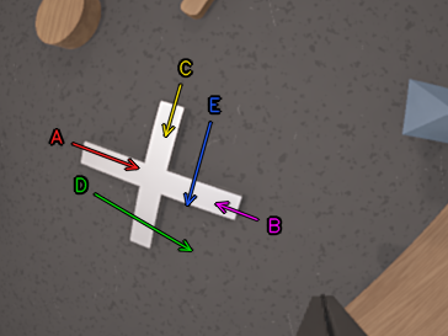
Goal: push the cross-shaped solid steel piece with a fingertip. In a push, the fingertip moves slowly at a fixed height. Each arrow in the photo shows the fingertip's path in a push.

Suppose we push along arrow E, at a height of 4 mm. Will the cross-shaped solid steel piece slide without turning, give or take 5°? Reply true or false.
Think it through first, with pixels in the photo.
The push goes from (210, 122) to (187, 204).
In the photo, it goes mostly down.
The center of mass is at (155, 177).
The push's line passes right of the center of mass.
Pushing down, right of the center of mass, turns it clockwise.
Answer: false
